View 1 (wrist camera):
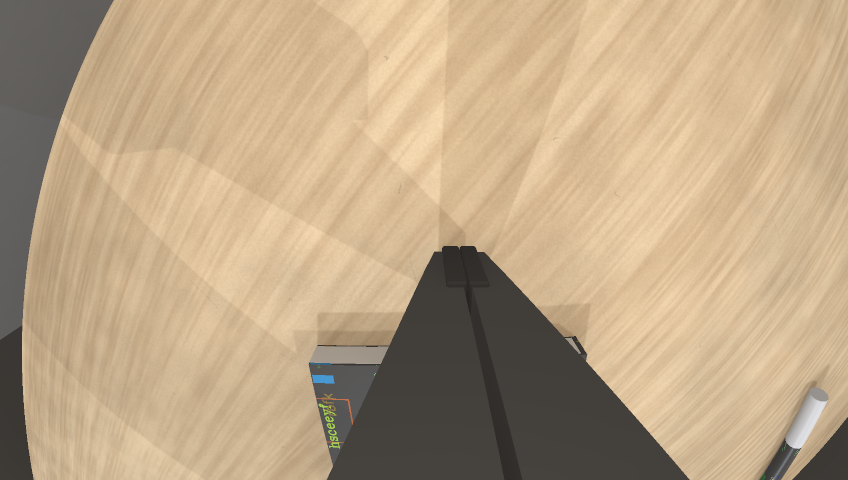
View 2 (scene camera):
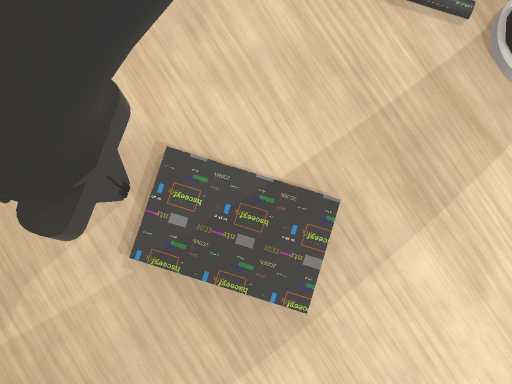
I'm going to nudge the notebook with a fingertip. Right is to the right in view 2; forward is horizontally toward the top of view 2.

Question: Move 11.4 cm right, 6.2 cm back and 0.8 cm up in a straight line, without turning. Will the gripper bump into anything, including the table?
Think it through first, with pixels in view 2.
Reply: Path of the gripper's tip: (117, 188) to (257, 264)
Height above the table: 0.6 cm to 1.4 cm
After 1.9 cm, a finger hits the notebook at (149, 197).
Answer: Yes.
